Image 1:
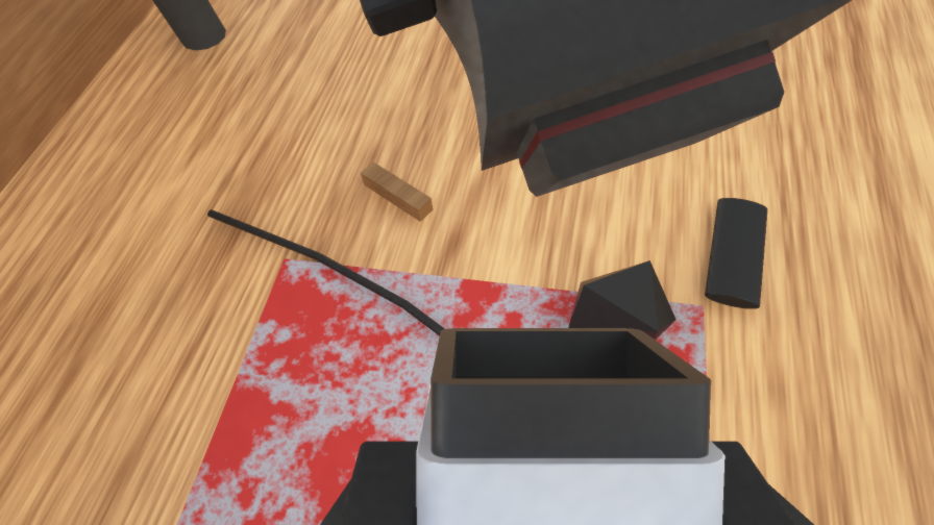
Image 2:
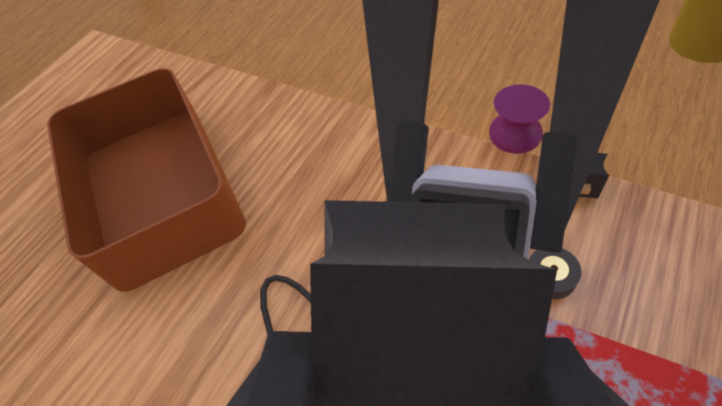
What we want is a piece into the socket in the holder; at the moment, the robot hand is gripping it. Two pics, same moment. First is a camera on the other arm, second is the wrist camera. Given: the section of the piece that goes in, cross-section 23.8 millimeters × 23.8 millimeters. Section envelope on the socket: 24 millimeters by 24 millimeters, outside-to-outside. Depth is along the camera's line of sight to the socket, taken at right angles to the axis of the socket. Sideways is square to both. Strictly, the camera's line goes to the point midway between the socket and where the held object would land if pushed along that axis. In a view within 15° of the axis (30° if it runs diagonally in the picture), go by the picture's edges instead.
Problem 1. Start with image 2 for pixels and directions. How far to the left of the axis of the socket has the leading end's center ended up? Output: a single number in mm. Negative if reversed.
9
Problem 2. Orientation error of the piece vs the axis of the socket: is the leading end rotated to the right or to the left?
left
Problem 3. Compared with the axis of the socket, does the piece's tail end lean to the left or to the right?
right
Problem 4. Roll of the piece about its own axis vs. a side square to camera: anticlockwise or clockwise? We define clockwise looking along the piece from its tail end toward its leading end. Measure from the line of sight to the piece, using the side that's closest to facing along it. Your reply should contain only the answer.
clockwise
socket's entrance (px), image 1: (553, 351)
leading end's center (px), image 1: (638, 159)
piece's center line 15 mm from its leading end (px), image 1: (598, 35)
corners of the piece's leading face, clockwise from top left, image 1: (536, 197), (559, 180), (779, 106), (696, 143)
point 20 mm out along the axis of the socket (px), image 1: (555, 184)
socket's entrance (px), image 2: (463, 249)
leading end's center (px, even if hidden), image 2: (405, 277)
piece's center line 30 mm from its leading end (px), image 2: (422, 372)
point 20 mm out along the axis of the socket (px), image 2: (452, 283)
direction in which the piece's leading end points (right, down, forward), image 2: [0.00, -0.34, 0.94]
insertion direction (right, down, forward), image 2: [0.32, -0.26, 0.91]
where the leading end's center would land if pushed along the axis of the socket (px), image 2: (426, 241)
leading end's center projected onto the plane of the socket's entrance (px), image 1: (633, 352)
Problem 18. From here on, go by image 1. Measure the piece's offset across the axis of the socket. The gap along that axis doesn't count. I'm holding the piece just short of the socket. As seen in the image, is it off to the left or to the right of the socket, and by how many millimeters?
To the right, 9 mm
